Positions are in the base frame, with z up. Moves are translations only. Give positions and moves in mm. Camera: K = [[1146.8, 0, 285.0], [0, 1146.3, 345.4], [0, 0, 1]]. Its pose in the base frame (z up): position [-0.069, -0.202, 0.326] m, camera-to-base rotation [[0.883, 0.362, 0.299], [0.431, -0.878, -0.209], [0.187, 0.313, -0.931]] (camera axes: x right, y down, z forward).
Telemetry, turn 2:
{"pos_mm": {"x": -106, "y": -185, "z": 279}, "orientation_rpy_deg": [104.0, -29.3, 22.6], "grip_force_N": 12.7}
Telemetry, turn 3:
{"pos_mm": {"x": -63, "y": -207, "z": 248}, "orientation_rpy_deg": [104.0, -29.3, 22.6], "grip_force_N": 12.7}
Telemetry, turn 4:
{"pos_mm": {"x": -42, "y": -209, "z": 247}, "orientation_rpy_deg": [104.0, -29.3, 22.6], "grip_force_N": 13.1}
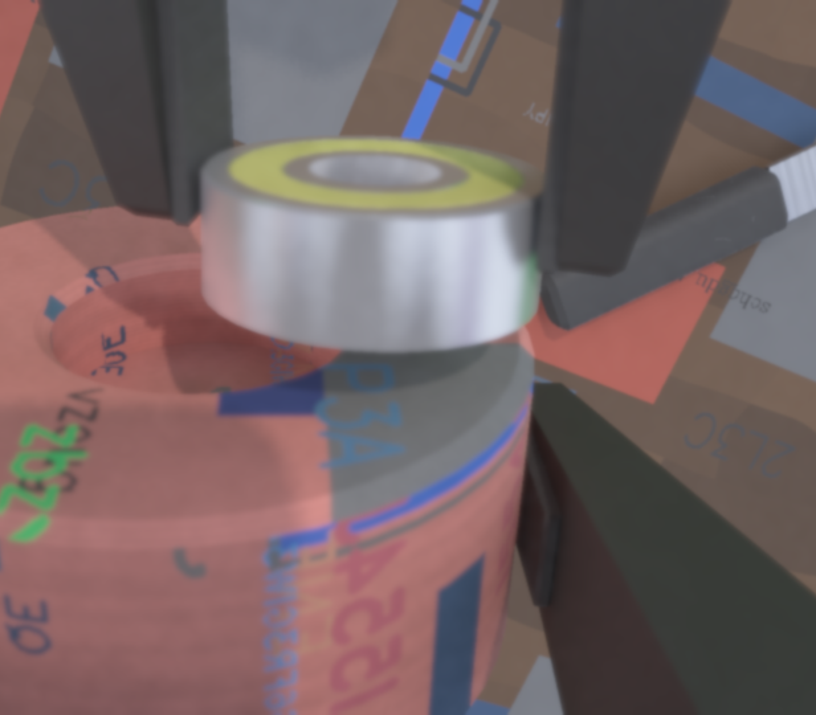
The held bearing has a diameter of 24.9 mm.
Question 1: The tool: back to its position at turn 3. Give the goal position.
{"x": -63, "y": -207, "z": 248}

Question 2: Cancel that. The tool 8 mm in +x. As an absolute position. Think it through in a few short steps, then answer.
Now at {"x": -42, "y": -209, "z": 247}
Move by {"x": 8, "y": 0, "z": 0}
x: -42 + 8 = -34
y: -209 + 0 = -209
z: 247 + 0 = 247
=> {"x": -34, "y": -209, "z": 247}
